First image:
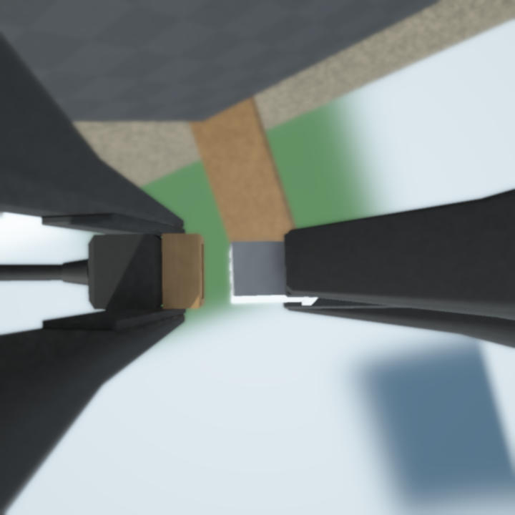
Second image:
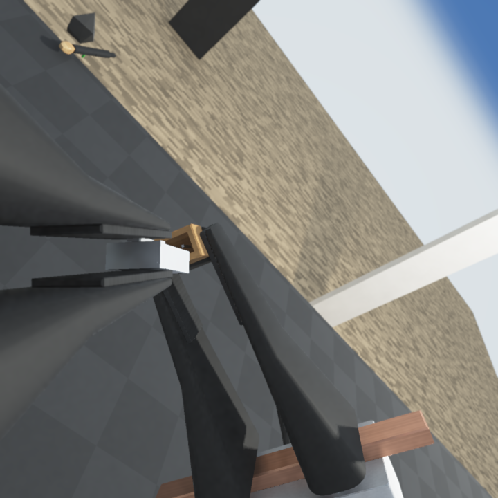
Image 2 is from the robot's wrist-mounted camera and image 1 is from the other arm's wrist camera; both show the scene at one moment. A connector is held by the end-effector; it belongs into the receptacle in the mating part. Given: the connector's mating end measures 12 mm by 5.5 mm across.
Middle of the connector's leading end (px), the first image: (230, 272)
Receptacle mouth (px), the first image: (202, 270)
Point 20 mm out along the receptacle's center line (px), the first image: (293, 269)
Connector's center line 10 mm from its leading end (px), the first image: (277, 271)
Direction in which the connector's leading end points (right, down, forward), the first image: [-0.99, 0.01, -0.14]
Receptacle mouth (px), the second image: (171, 249)
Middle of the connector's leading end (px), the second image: (168, 263)
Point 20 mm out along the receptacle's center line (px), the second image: (136, 246)
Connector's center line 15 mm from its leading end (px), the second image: (138, 256)
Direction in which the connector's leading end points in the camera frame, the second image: [0.26, 0.11, 0.96]
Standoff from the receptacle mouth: 6.3 mm
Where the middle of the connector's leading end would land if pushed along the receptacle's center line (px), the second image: (177, 263)
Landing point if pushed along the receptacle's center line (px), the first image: (200, 272)
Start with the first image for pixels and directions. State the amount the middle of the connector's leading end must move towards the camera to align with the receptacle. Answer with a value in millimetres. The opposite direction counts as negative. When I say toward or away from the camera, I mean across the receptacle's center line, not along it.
-4.1
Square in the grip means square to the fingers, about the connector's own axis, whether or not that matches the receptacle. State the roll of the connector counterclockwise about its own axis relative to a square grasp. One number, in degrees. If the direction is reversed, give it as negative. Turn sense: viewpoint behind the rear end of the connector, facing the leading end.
1
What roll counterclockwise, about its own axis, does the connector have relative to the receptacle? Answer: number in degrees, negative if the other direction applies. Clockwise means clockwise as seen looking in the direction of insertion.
-19
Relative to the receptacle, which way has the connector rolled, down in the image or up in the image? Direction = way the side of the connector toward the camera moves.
Up
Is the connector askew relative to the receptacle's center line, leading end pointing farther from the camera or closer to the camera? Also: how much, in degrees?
Closer, 6°
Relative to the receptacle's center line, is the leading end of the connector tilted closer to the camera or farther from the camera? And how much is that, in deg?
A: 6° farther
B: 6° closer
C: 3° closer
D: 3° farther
B
